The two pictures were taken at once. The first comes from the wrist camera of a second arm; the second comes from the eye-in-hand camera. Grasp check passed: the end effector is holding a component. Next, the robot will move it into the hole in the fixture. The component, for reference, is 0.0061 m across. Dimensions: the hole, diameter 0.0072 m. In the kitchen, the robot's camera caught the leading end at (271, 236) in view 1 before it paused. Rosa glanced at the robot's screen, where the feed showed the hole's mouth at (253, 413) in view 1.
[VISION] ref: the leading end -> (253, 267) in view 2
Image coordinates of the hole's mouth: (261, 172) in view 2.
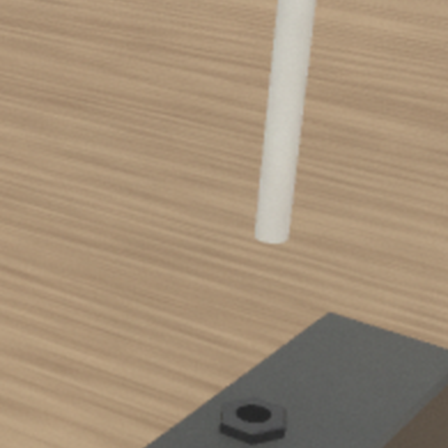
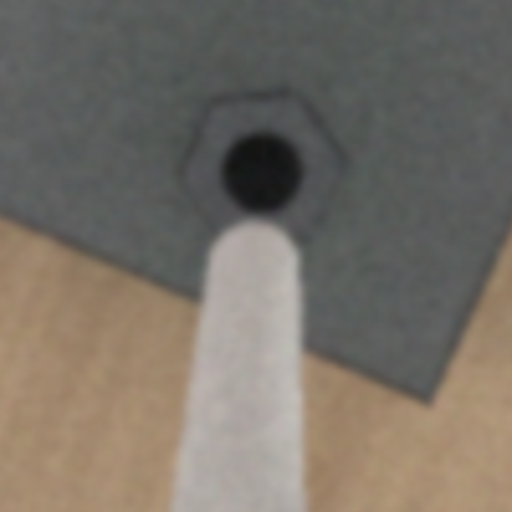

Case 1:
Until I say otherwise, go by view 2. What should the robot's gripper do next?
It's lined up and straight, so guide it straight in.
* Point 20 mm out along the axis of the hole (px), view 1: (262, 322)
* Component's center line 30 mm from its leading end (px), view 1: (289, 65)
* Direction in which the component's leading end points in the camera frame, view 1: [-0.04, 0.83, 0.56]
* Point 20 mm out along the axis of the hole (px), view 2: (260, 218)
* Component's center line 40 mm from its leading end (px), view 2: (243, 428)
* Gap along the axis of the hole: 37 mm
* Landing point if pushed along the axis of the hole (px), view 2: (257, 173)
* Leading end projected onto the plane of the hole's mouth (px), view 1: (253, 412)
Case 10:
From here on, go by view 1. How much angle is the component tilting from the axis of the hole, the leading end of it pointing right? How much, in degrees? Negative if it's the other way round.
0
